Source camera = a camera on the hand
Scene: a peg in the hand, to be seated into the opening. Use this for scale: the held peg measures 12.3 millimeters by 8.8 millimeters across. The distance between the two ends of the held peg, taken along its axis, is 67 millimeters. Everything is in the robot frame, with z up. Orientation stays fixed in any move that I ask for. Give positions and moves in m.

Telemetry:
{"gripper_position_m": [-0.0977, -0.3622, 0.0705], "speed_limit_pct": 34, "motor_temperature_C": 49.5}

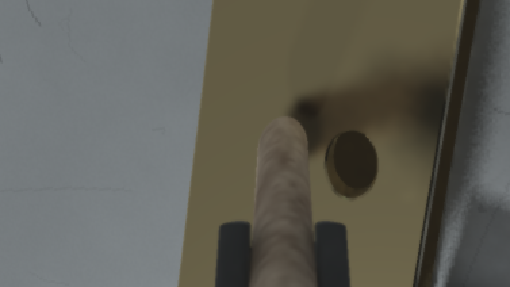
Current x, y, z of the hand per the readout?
[-0.0977, -0.3622, 0.0705]

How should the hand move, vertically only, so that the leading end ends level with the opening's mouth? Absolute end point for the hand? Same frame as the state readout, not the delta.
[-0.0977, -0.3622, 0.0649]
